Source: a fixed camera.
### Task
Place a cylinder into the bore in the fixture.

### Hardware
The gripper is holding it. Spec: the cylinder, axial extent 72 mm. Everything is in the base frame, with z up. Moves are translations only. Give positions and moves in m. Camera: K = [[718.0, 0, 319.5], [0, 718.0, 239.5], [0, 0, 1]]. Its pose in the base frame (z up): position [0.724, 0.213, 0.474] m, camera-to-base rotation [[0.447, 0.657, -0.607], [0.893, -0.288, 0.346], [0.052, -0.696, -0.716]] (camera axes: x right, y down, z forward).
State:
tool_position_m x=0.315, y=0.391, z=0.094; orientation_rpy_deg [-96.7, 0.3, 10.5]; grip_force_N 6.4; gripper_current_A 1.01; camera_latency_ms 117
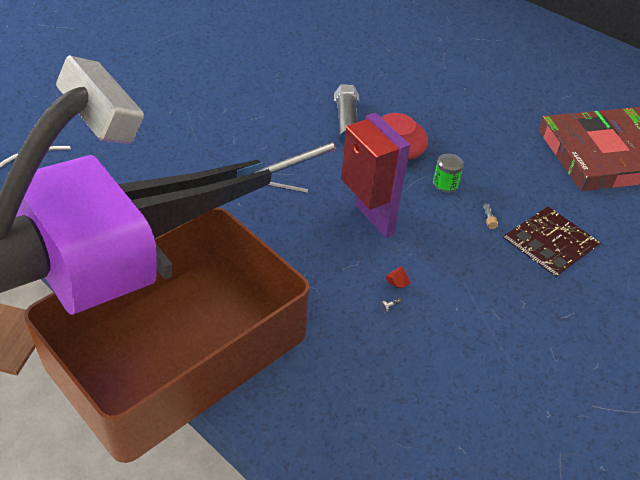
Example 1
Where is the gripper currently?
x=0.315, y=0.391, z=0.094
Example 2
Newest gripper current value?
1.01 A
